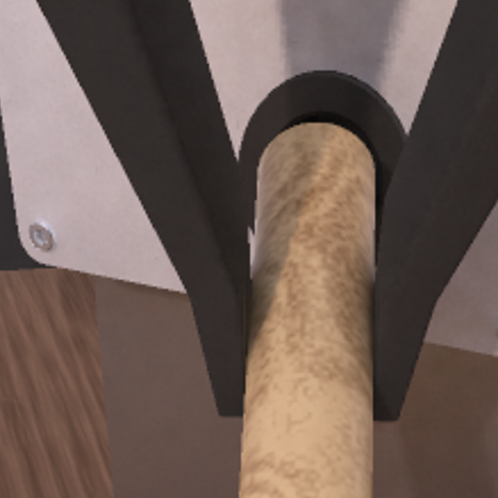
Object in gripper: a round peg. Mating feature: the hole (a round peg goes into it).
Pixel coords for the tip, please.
[316, 179]
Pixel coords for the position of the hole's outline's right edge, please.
[379, 191]
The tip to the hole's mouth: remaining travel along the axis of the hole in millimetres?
13.2 mm
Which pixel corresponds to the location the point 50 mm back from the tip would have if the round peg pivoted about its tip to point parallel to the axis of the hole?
[203, 300]
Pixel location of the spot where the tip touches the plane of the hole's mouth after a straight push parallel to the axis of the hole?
[337, 156]
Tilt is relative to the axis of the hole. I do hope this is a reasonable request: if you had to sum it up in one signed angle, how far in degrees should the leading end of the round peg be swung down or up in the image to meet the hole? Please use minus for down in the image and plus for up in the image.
-26°
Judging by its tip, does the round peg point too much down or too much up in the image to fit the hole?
up
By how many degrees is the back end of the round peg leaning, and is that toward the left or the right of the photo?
13°, toward the right.
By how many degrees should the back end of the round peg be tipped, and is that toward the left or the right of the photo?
13°, toward the left.
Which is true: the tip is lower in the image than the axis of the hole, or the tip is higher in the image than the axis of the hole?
higher
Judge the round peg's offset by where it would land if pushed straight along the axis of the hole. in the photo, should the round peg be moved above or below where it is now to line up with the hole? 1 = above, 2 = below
2
